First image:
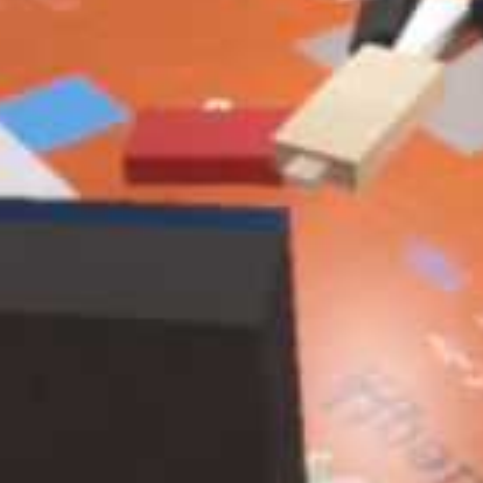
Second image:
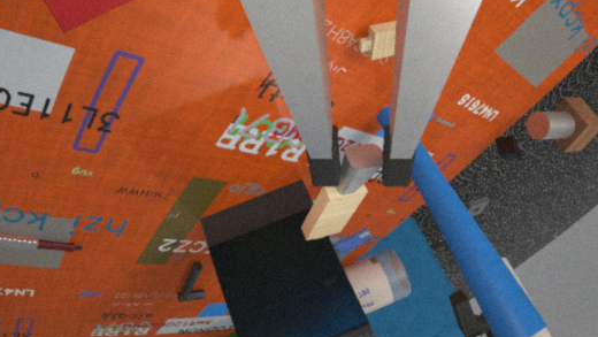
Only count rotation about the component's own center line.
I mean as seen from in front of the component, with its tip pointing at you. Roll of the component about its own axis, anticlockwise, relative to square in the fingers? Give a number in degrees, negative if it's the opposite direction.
-25
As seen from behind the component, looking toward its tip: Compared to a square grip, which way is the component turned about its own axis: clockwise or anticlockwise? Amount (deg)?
25 deg anticlockwise
